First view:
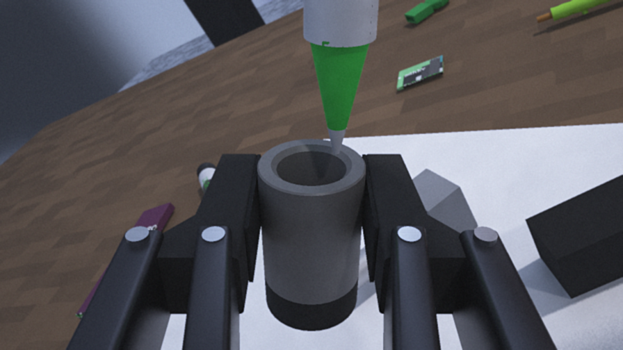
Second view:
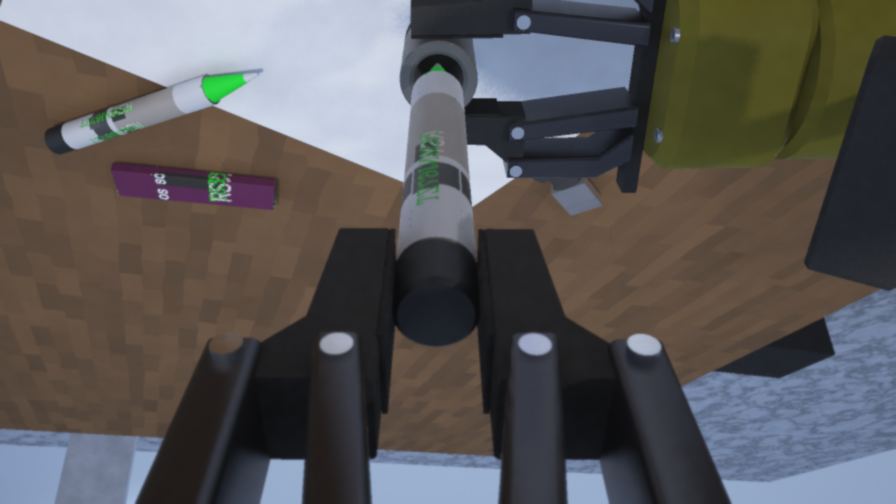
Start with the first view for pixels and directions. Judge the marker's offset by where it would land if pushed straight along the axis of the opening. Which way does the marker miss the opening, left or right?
right
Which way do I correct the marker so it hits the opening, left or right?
left
